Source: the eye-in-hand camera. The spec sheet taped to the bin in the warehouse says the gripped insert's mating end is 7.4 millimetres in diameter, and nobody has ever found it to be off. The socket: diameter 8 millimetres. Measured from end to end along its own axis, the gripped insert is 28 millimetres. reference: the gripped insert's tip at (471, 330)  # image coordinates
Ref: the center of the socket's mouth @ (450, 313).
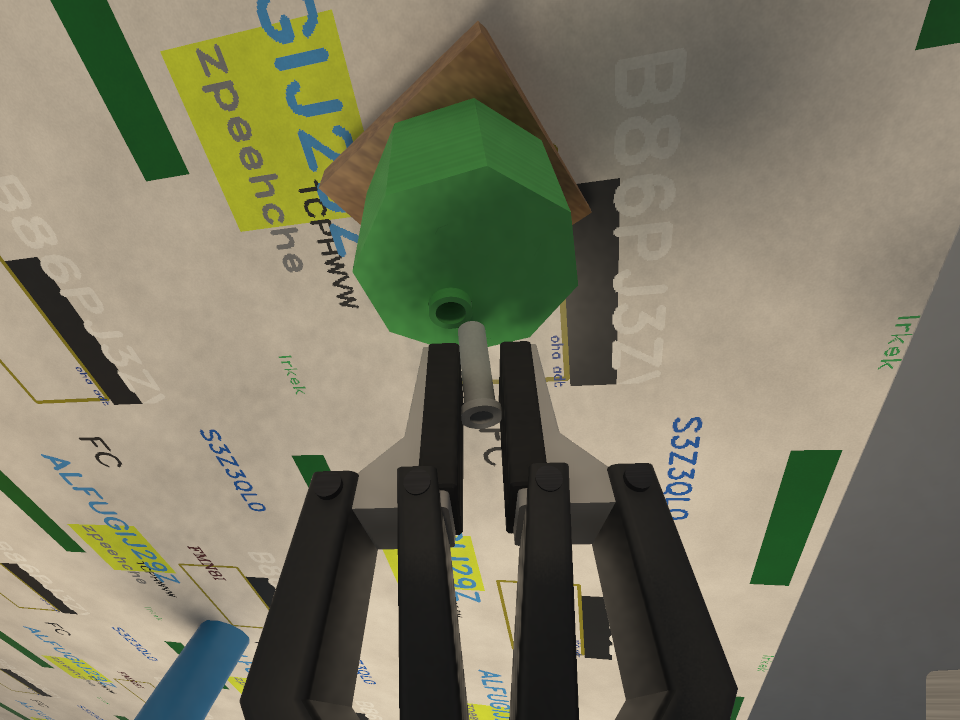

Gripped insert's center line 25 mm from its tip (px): (480, 408)
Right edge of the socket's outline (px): (465, 312)
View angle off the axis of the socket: 43°
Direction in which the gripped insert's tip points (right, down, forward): [-0.10, -0.77, 0.63]
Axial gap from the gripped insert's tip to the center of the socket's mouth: 2 mm
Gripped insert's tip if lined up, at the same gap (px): (451, 317)
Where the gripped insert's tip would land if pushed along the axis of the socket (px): (471, 326)
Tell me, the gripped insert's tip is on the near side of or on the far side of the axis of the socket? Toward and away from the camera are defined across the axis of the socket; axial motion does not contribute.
Far side
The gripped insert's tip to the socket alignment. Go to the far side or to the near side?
Near side
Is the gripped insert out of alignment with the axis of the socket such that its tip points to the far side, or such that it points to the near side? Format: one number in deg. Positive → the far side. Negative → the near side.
-1
